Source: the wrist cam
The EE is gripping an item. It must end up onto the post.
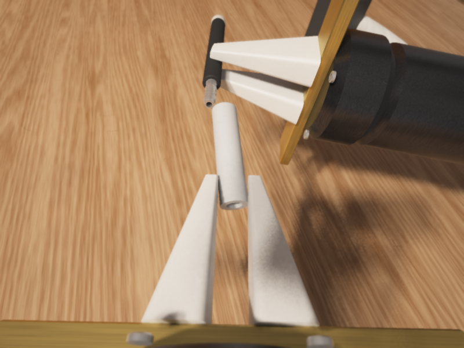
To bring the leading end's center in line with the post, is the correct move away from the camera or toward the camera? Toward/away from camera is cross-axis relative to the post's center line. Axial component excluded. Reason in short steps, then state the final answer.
Leading end at (224, 109), post at (209, 104)
Gap along the axis ≈ 6.6 mm
Pushed straight on, it lands at (224, 100)
Its miss has a component of 5.6 px toward the camera
Scale that way ≈ 1.9 px/mm
Offset = 5.6 / 1.9 = 2.9 mm
=> Away

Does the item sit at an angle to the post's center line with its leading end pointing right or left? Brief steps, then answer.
Leading end at (224, 109)
30 mm back along its center line: (231, 173)
If it were straight, that would be at (221, 161)
The difference has a component of 11.7 px right
At about 2.72 px/mm, that's 11.7 / 2.72 = 4.3 mm
Its back end leans asin(4.3 / 30) = 8° that way, so its leading end points left
=> Left

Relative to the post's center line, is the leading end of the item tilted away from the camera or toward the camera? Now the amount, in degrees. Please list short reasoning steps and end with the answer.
If it were straight, the item would be seen about 37° from end-on
It's seen about 52° from end-on
Its back end leans 52 - 37 = 15° away from the camera, so its leading end points toward the camera
=> Toward, 15 degrees
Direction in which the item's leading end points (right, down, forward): [-0.10, -0.90, 0.42]
